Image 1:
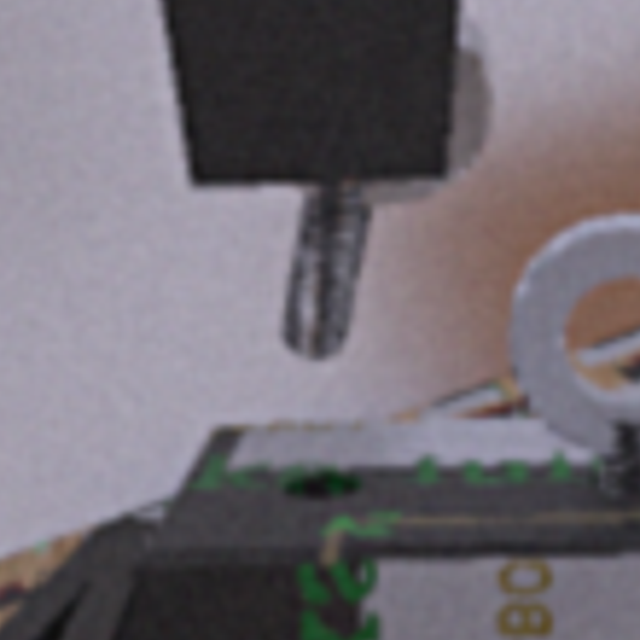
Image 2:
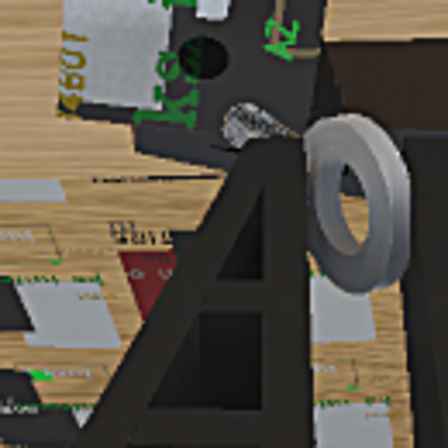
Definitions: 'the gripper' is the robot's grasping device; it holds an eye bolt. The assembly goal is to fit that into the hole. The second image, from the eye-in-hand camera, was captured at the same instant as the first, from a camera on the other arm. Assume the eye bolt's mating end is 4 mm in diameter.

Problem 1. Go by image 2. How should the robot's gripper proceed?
Swing the eye bolt's tail end 29.2° to the left and 12.9° away from the viewer, pivoting on its tip. Move the eye bolt 3.8 mm to the left. Then guide it straight in.
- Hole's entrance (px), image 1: (323, 485)
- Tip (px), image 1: (313, 337)
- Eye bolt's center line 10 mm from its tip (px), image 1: (336, 210)
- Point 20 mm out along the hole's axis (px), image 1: (311, 162)
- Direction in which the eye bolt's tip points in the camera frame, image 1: [-0.22, 0.77, 0.60]
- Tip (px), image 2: (241, 122)
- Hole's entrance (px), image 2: (203, 58)
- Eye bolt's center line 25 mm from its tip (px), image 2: (399, 235)
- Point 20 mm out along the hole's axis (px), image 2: (193, 186)
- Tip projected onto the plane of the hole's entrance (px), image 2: (243, 60)
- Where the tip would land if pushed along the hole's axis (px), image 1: (320, 507)
